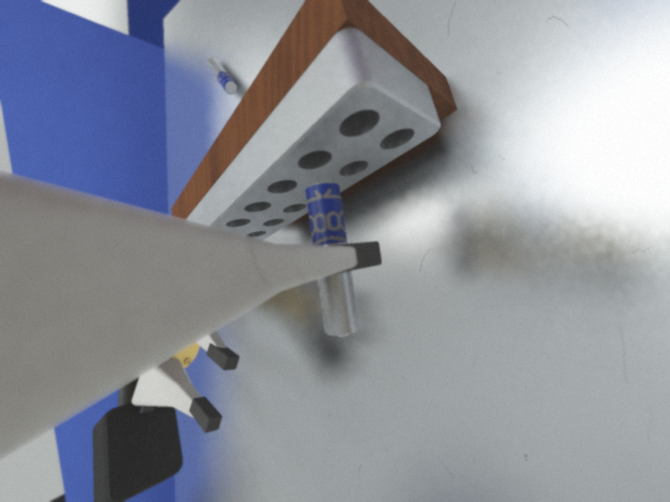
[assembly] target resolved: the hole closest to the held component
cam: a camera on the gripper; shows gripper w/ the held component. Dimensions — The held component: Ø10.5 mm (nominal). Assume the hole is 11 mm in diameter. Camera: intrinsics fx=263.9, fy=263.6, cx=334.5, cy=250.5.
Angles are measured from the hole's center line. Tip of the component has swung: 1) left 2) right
2

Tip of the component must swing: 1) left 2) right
1

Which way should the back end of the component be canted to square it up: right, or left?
It should be canted right.

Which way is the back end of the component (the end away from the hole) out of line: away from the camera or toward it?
Away from the camera

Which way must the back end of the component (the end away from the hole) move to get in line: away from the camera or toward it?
Toward it

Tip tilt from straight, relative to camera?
5.6° toward the camera.
